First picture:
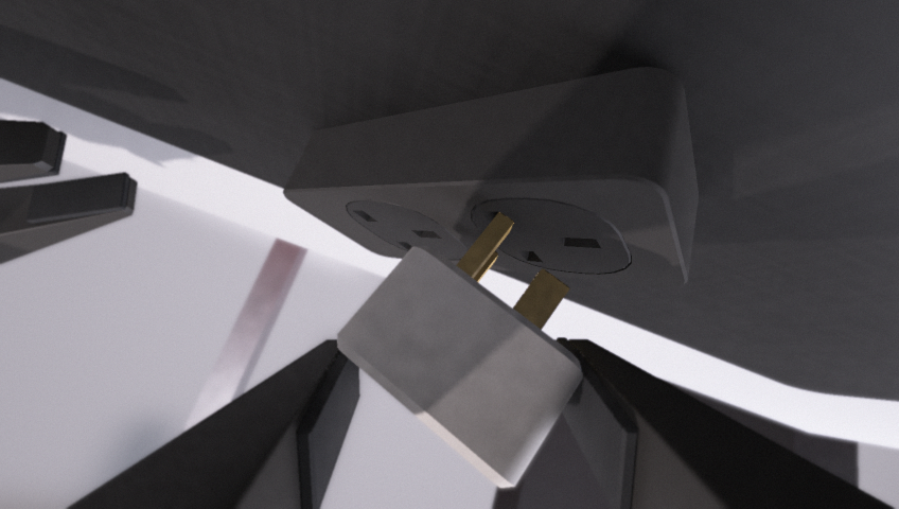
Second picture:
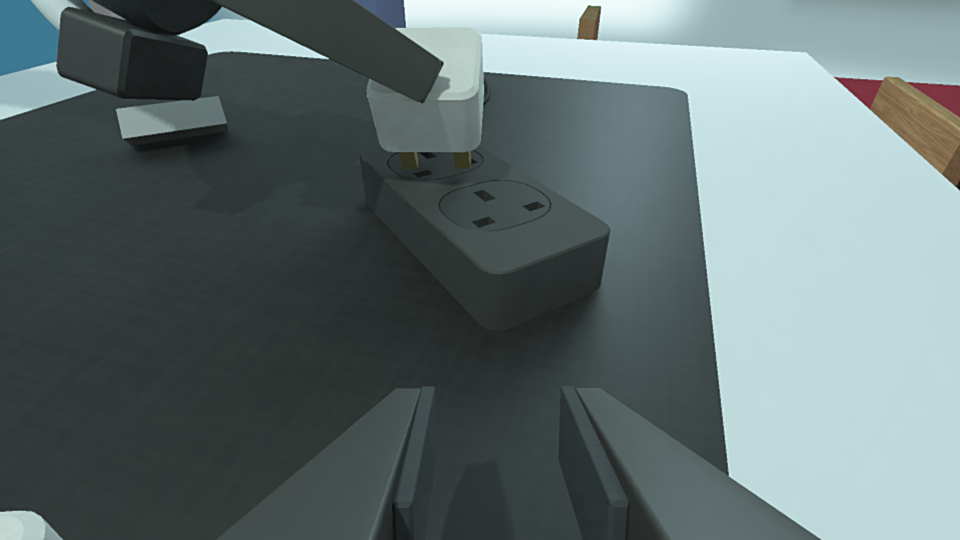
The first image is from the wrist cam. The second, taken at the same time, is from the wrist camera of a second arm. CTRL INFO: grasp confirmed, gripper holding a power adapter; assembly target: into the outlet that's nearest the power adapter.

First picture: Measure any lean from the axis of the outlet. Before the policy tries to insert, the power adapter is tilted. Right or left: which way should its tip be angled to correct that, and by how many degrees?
Left, 20 degrees
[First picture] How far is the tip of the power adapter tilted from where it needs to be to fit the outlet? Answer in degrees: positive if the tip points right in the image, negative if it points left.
+20°
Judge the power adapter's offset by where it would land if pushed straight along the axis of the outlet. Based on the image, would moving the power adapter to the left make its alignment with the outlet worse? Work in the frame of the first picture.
Yes
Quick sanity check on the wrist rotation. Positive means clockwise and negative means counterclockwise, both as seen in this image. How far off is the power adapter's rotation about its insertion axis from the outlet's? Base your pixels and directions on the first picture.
35°
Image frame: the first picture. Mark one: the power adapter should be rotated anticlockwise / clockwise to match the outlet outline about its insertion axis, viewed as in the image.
anticlockwise
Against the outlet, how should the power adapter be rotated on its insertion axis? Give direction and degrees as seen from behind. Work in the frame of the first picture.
Anticlockwise 35°
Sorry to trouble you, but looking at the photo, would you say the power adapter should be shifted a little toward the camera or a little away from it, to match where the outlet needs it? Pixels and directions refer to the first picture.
toward
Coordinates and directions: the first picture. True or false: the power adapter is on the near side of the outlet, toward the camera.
False
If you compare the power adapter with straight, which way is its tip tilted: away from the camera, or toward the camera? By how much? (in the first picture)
Away from the camera, 5 degrees
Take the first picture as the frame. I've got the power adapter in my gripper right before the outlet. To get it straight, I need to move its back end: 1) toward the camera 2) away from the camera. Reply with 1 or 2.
2
